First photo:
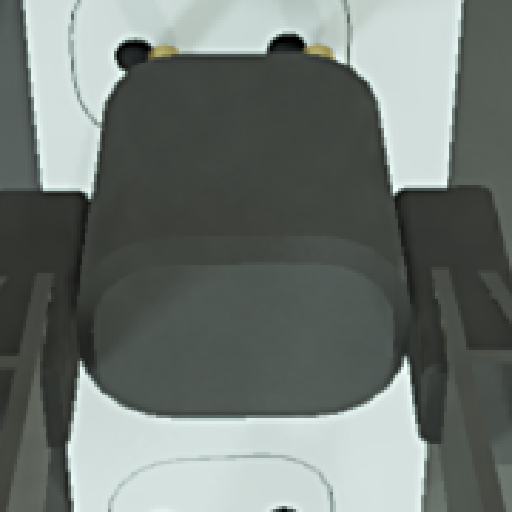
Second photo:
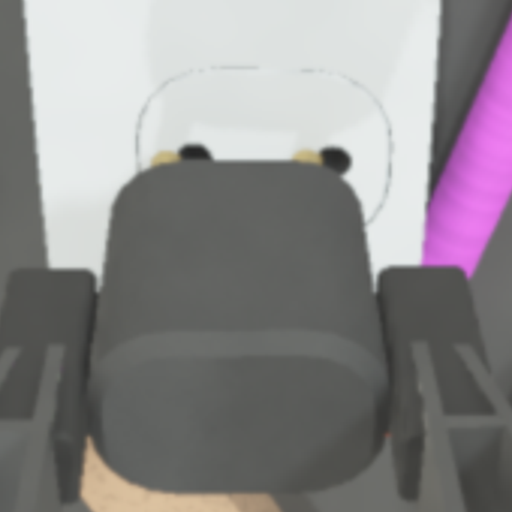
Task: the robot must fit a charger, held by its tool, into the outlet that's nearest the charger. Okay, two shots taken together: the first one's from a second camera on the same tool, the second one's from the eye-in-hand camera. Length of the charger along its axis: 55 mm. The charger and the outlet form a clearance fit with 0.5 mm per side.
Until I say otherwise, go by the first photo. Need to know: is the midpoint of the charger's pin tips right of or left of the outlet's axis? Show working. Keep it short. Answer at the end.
Tip at (241, 57), outlet at (211, 53)
Gap along the axis ≈ 0.8 mm
Pushed straight in, it lands at (241, 54)
Its miss has a component of 29.4 px right
Scale that way ≈ 8.0 px/mm
Offset = 29.4 / 8.0 = 3.7 mm
Answer: Right
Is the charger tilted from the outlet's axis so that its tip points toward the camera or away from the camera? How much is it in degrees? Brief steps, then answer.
If it were straight, the charger would be seen about 29° from end-on
It's seen about 29° from end-on
Its back end leans 29 - 29 = 0°
Answer: 0°
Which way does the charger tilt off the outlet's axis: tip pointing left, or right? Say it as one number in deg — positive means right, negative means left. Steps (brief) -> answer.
Tip at (241, 57)
50 mm back along its center line: (243, 310)
If it were straight, that would be at (273, 306)
The difference has a component of 30.0 px left
At about 10.3 px/mm, that's 30.0 / 10.3 = 2.9 mm
Its back end leans asin(2.9 / 50) = 3° that way, so its tip points right
Answer: 3
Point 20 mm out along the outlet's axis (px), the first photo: (219, 138)
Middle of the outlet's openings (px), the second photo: (263, 160)
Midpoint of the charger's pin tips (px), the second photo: (236, 161)
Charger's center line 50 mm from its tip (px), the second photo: (238, 397)
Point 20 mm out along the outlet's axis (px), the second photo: (257, 241)
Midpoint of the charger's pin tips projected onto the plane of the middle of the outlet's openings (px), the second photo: (236, 158)
